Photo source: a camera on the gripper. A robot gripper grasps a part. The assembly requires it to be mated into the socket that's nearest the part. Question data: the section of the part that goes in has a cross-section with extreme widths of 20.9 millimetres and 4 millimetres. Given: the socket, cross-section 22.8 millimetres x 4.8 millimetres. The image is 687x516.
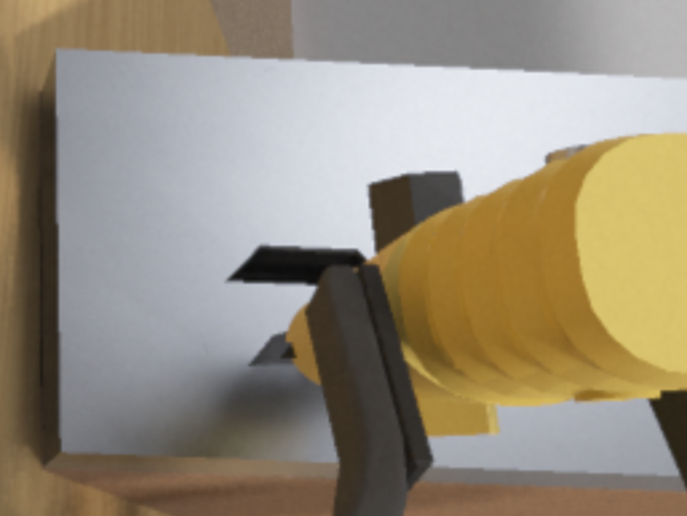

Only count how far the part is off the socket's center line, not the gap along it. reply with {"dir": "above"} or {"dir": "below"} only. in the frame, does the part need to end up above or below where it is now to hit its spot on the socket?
{"dir": "above"}
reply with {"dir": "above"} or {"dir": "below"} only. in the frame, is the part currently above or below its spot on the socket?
{"dir": "below"}
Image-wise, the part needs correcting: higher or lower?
Higher
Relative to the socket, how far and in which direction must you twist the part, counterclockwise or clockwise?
Twist it 4° clockwise.
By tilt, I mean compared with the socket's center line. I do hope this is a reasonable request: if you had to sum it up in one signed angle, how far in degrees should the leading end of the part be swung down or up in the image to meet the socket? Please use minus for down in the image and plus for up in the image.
-8°
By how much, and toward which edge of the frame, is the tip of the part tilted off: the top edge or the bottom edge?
8° toward the top edge
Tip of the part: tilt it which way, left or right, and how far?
3° to the left
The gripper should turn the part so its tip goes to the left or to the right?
So the tip goes to the left.
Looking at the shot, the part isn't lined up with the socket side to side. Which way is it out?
Left
